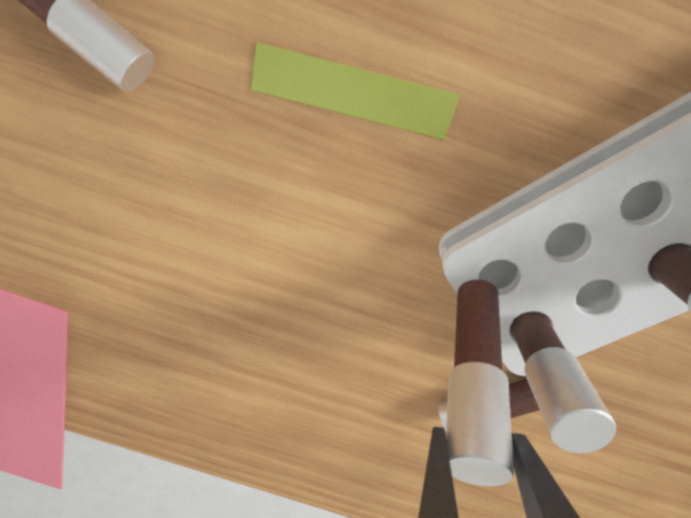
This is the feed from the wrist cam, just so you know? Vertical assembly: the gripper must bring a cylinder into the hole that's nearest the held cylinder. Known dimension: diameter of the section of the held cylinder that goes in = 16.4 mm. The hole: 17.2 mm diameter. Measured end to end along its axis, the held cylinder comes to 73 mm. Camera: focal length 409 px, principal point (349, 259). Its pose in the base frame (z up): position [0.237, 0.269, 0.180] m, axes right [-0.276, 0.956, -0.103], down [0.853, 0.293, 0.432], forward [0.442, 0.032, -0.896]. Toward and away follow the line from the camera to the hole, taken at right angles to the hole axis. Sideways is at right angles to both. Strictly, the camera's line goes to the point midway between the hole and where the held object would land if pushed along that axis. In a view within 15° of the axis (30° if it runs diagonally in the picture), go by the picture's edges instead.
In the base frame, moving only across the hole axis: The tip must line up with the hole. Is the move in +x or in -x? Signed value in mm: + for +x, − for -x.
-7
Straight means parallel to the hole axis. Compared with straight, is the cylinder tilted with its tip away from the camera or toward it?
It's tilted with its tip toward the camera.
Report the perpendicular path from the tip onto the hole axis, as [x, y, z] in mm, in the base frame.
[-6.7, 7.5, 0.0]
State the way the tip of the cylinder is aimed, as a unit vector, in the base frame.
[-0.30, 0.04, -0.95]
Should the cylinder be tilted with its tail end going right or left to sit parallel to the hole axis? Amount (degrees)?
right, 14 degrees
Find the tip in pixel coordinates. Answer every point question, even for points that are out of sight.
(477, 291)
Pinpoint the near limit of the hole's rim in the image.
(493, 262)
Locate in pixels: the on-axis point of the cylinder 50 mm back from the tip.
(478, 399)
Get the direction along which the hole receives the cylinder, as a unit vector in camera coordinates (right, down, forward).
[0.10, -0.43, 0.90]
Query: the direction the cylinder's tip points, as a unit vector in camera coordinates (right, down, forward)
[0.22, -0.66, 0.72]
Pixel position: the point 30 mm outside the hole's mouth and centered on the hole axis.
(518, 319)
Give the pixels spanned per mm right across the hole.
2.5
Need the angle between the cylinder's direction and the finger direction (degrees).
18 degrees
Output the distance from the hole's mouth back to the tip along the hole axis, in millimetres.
4 mm
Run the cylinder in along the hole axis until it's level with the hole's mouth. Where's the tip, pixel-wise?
(476, 287)
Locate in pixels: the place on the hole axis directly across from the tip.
(501, 283)
